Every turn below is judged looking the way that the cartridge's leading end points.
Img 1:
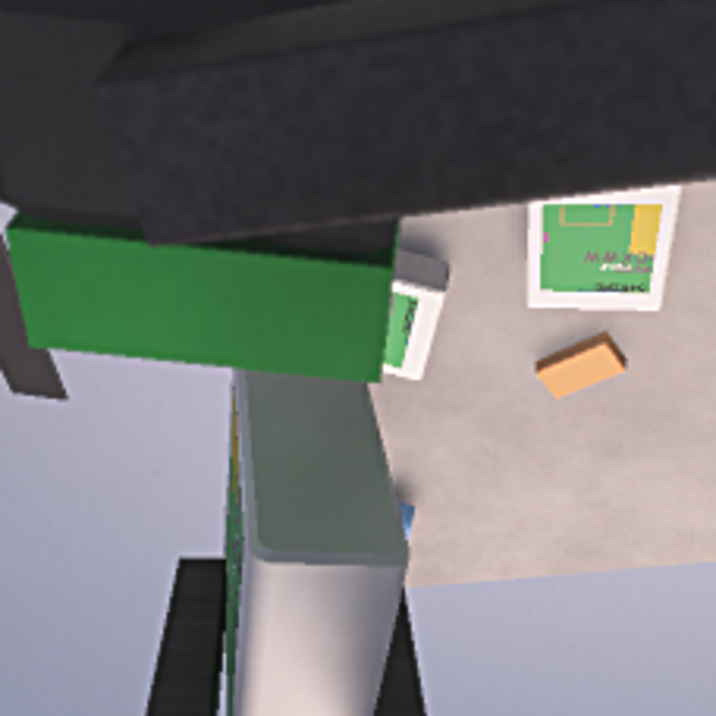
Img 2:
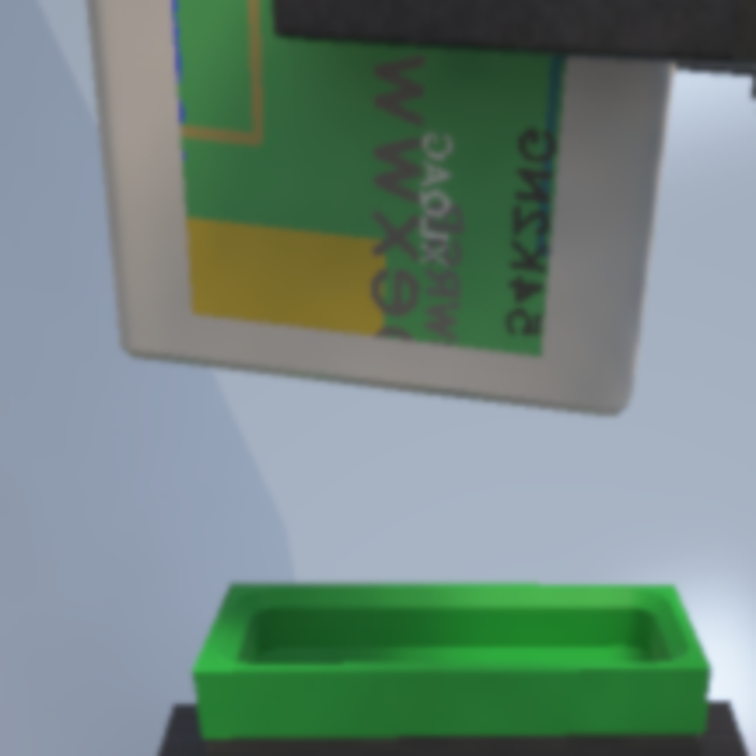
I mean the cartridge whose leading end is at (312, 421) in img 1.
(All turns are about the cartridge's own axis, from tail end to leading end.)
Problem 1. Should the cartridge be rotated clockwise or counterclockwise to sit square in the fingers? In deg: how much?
Counterclockwise, 5°

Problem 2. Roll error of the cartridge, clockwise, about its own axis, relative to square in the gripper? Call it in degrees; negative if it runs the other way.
5
